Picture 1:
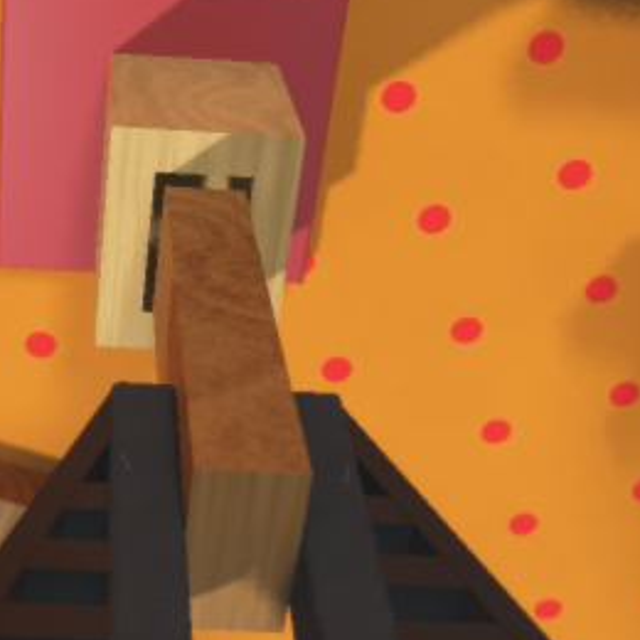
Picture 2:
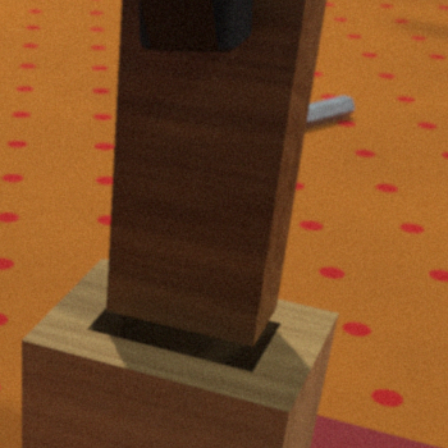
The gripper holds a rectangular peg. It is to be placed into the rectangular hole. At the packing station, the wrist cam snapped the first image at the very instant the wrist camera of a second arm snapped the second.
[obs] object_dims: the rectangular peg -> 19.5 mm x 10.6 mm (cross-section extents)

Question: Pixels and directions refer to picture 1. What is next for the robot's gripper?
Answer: It's lined up and straight, so guide it straight in.

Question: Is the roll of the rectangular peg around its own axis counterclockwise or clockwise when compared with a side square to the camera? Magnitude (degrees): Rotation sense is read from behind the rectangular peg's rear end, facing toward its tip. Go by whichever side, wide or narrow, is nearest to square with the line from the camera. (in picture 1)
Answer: 13° clockwise
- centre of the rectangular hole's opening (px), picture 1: [196, 246]
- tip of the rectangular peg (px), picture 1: [197, 252]
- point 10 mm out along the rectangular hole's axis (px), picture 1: [201, 284]
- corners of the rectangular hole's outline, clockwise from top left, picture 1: [154, 171], [253, 177], [234, 316], [141, 311]
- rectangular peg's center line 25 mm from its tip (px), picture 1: [213, 361]
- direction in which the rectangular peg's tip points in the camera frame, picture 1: [-0.01, -0.42, 0.91]
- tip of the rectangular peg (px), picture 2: [191, 309]
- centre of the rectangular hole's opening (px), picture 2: [184, 326]
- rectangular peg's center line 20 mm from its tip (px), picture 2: [207, 160]
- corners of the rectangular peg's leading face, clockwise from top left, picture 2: [136, 276], [276, 308], [253, 346], [106, 310]
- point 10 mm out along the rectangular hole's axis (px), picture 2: [192, 257]
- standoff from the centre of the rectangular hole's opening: 2.6 mm
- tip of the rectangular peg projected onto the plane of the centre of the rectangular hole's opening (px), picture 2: [189, 327]
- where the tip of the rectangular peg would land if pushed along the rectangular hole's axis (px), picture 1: [196, 242]

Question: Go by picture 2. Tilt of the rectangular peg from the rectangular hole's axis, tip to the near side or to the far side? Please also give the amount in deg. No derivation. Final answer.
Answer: 0°
